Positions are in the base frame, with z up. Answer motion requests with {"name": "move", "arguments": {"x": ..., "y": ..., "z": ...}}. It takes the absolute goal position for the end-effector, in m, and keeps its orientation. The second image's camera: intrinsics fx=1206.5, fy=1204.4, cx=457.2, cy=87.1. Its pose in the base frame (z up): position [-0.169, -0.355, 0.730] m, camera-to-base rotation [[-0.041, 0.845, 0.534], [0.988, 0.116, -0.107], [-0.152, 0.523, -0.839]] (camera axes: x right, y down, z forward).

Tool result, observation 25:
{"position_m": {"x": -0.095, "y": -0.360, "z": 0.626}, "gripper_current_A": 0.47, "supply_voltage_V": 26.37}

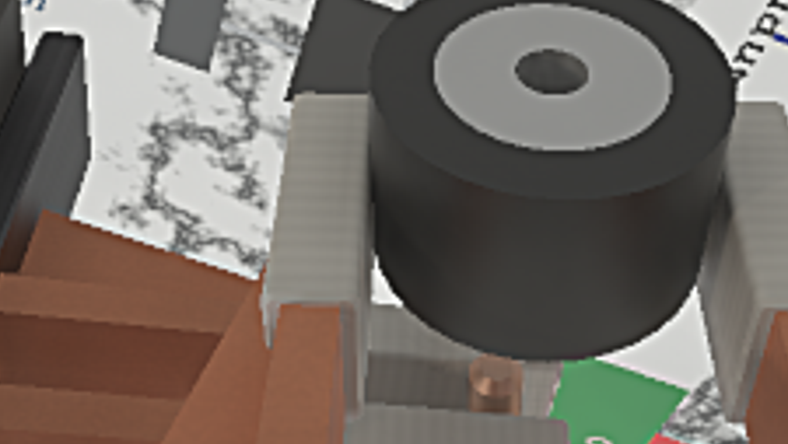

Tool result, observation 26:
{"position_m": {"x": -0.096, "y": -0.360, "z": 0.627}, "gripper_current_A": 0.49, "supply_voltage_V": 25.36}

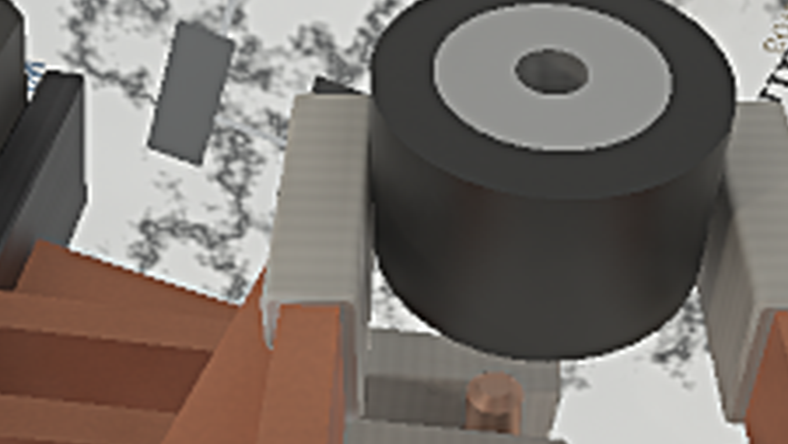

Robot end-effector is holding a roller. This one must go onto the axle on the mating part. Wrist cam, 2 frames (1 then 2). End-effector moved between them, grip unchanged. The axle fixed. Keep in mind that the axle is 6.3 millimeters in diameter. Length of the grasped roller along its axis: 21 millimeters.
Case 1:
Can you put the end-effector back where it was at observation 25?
{"name": "move", "arguments": {"x": -0.095, "y": -0.360, "z": 0.626}}

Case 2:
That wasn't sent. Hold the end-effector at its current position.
{"name": "move", "arguments": {"x": -0.096, "y": -0.360, "z": 0.627}}
